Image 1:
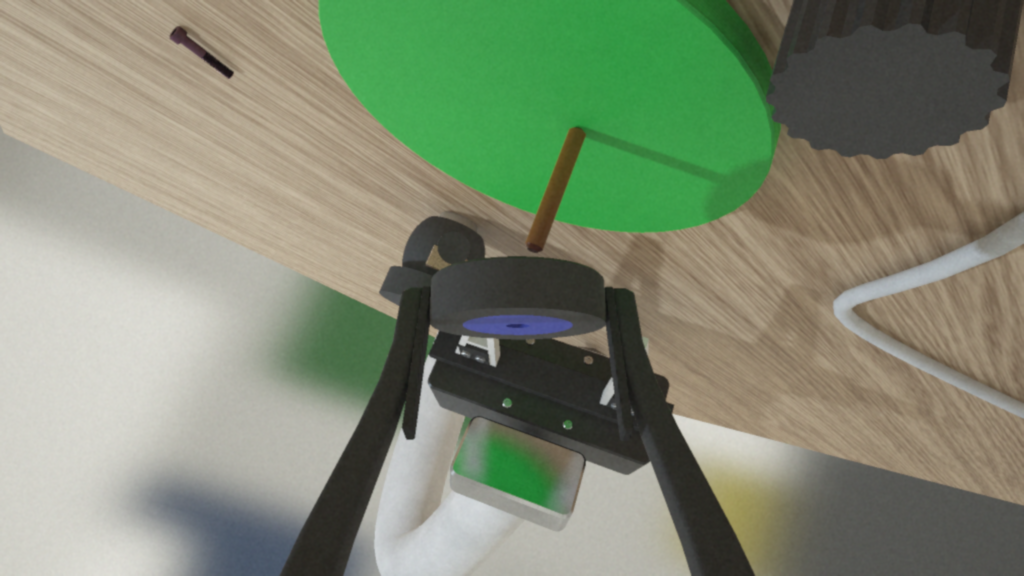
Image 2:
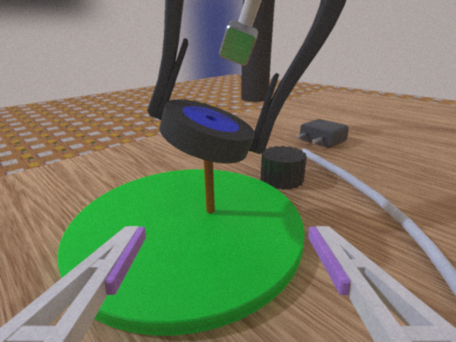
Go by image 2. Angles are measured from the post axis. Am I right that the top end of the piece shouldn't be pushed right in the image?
Yes
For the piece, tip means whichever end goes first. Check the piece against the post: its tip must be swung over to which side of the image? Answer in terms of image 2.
Right
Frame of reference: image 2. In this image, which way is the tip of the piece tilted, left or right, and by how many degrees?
Left, 20 degrees
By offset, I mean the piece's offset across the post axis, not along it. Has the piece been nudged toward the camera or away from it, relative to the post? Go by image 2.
Toward it
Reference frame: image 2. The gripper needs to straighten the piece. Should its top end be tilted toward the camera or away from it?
away
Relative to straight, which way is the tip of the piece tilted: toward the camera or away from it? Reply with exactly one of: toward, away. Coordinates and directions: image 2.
away
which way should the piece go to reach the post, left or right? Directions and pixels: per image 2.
right
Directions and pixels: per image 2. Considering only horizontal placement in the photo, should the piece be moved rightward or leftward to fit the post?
It should be moved rightward.
